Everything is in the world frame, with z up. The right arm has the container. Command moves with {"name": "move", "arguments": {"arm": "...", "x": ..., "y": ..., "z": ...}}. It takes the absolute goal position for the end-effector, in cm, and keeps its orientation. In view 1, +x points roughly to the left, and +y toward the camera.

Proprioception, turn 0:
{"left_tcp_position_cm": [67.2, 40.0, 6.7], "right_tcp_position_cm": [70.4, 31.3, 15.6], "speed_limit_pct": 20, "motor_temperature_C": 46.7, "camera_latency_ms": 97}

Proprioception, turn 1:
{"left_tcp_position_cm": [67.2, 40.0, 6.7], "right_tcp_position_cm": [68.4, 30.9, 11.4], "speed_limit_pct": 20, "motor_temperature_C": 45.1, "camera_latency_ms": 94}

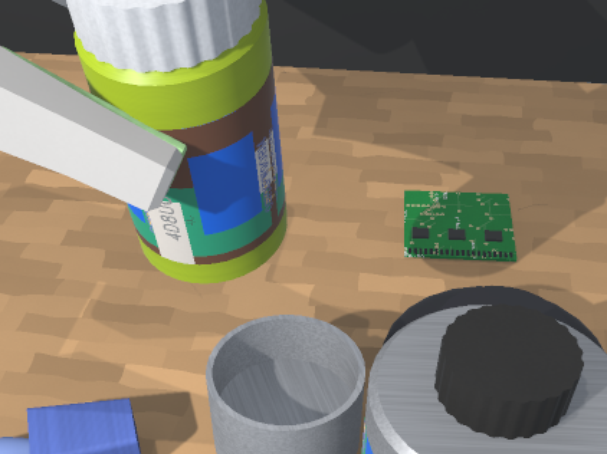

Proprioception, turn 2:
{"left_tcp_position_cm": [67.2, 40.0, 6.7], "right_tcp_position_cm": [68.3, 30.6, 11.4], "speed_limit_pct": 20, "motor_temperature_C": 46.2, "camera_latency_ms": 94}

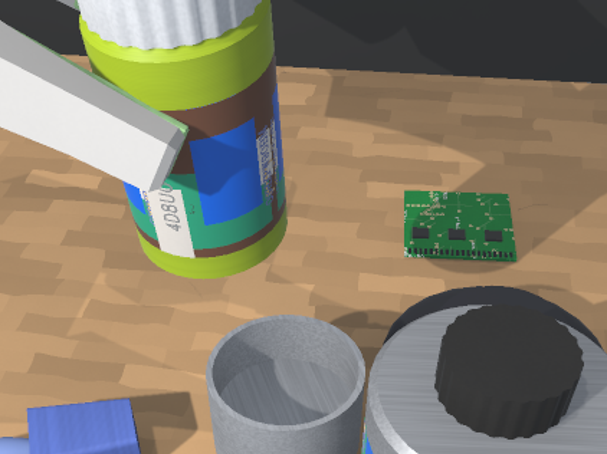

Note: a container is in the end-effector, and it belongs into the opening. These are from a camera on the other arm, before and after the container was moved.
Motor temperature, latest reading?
46.2 C
